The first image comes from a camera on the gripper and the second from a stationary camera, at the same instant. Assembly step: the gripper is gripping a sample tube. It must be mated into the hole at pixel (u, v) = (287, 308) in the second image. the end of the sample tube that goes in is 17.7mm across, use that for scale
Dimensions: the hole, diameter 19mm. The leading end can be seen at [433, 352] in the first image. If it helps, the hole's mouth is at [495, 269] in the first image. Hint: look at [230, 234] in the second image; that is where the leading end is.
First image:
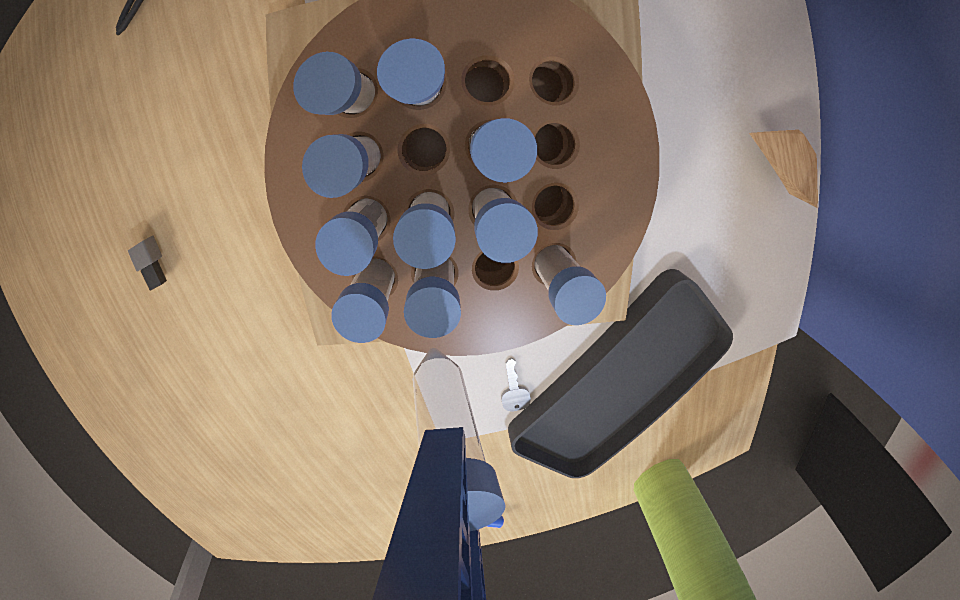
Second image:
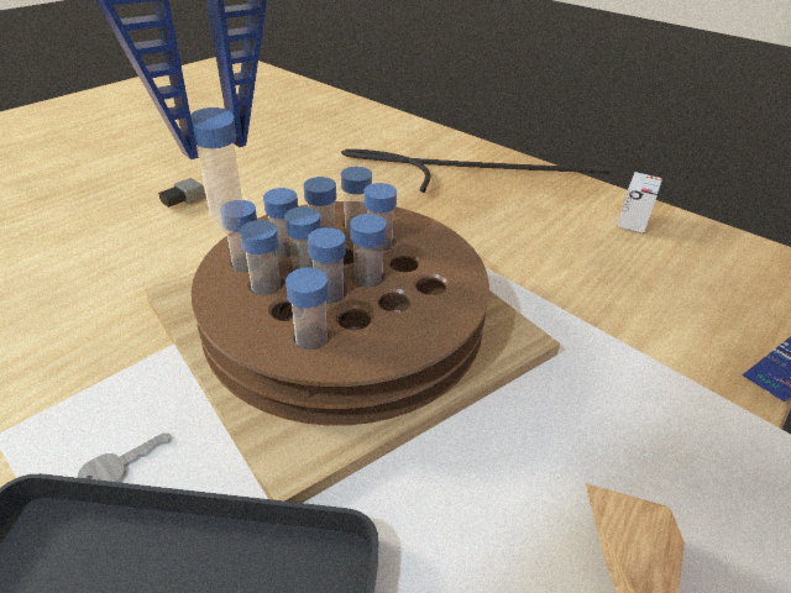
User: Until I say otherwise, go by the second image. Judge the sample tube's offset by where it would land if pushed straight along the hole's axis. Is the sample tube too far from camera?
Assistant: Yes
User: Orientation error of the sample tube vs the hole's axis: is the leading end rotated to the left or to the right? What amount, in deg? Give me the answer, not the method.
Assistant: 1 degree left
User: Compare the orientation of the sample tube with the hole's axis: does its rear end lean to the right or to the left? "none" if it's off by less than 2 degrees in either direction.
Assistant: none
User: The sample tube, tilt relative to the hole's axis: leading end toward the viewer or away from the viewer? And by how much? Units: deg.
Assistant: 6 degrees away
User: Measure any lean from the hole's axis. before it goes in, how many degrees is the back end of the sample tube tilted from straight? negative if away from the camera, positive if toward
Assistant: +6°
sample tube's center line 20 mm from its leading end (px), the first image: [439, 385]
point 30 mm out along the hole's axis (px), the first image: [504, 296]
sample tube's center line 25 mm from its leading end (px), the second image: [224, 197]
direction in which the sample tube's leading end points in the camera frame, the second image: [-0.07, 0.71, 0.71]
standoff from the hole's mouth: 41 mm
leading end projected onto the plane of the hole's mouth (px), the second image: [240, 291]
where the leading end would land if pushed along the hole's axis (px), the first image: [435, 304]
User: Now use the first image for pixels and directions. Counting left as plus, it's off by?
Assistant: 30 mm
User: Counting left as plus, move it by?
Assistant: -30 mm
